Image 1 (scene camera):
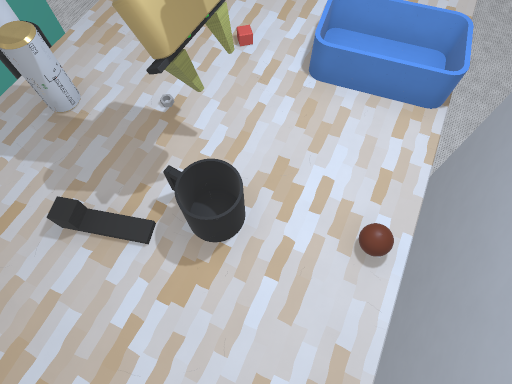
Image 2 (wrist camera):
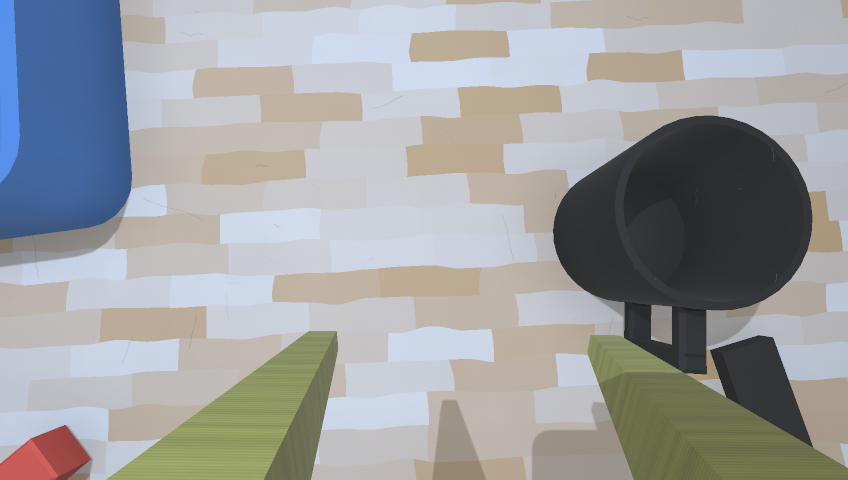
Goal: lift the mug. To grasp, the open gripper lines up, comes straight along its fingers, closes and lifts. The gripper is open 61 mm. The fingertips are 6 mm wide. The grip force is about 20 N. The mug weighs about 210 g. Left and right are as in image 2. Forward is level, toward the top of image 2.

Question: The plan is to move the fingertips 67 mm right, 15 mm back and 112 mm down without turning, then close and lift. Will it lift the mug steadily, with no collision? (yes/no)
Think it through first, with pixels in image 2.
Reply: Open fingertips: (515, 340) and (637, 342)
Their height above the table: 39 mm
Way in: a finger hits the mug at (676, 368).
Answer: no

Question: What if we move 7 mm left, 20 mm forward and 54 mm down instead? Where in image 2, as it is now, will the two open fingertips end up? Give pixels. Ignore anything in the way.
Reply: (349, 267) and (513, 269)

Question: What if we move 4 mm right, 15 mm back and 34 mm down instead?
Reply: (369, 373) and (562, 376)

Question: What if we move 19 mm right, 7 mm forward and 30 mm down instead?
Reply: (416, 306) and (611, 308)

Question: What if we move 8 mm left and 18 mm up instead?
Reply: (278, 351) and (583, 356)
